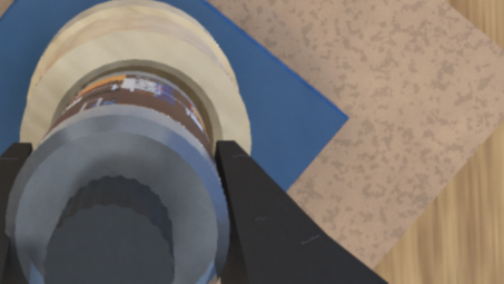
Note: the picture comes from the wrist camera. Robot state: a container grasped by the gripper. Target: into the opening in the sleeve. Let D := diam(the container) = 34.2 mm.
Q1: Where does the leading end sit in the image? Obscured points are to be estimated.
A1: (132, 144)
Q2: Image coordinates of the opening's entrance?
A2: (135, 145)
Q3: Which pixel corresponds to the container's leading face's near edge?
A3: (129, 78)
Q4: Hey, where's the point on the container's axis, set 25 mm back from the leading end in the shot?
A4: (125, 179)
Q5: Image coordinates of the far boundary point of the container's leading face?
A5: (134, 211)
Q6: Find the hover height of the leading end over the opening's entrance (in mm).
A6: 2.2
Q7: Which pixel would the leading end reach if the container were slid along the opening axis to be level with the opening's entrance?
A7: (132, 141)
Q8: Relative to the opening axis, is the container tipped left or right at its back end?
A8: Left
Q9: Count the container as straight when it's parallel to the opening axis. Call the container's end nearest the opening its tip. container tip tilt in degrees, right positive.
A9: 3
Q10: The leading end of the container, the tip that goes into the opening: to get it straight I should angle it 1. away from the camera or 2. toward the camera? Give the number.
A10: 2
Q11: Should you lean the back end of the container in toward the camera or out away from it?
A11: away
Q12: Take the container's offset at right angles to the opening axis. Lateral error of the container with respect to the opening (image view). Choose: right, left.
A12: Left
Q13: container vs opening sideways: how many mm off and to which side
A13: 0.8 mm, left
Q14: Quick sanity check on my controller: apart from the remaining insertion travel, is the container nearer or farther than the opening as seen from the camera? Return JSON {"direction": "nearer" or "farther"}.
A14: {"direction": "nearer"}
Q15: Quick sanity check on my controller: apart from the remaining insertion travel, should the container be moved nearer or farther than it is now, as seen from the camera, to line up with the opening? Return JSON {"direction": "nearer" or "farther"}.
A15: {"direction": "farther"}
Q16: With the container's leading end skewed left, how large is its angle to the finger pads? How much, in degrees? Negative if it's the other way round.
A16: -4
